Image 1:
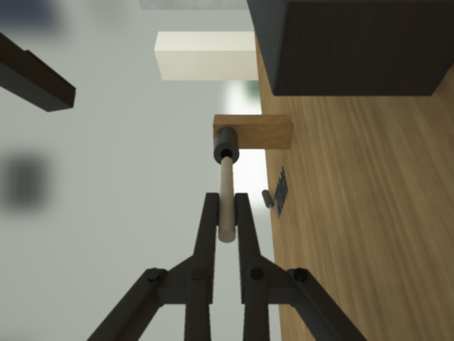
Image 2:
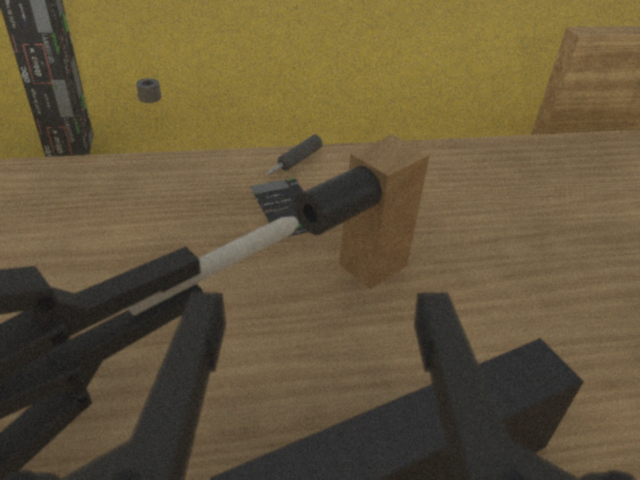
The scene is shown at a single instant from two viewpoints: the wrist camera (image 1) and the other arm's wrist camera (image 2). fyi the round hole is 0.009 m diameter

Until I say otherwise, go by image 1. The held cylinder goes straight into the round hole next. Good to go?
Yes. It's lined up and straight, so push it straight in.
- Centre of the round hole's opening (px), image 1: (226, 154)
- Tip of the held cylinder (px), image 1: (226, 159)
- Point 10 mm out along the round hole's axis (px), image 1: (226, 160)
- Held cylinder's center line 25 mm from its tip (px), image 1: (226, 177)
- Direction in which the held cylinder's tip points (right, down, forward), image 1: [0.00, -0.50, 0.87]
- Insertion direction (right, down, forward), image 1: [0.00, -0.50, 0.87]
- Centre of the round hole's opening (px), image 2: (309, 214)
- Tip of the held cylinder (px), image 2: (294, 221)
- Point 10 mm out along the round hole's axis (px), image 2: (291, 223)
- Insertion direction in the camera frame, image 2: [0.74, -0.40, 0.54]
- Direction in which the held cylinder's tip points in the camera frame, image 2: [0.74, -0.40, 0.54]
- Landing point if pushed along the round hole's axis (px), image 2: (309, 214)
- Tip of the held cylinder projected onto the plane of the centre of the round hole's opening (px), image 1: (226, 154)
